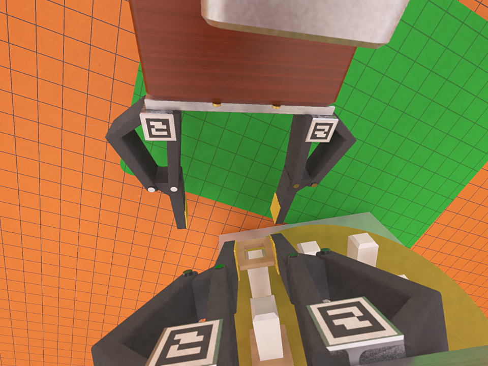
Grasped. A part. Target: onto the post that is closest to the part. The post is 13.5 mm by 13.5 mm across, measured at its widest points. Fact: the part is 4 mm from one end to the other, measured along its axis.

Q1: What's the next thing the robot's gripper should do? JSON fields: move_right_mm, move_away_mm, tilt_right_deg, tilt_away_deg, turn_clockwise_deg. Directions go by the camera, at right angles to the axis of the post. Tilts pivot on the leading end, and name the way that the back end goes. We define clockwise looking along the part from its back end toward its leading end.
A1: {"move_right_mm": 0.0, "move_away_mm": 0.0, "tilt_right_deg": 0, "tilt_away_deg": 0, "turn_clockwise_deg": 0}
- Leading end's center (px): [255, 255]
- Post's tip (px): [255, 255]
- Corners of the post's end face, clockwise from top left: [247, 251], [261, 249], [263, 259], [249, 261]
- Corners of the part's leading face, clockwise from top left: [237, 246], [269, 241], [275, 265], [239, 271]
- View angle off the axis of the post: 46.2°
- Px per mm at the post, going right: 1.5
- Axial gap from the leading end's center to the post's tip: 0.02 cm
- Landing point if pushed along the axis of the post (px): [255, 255]
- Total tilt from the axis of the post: 0.0°
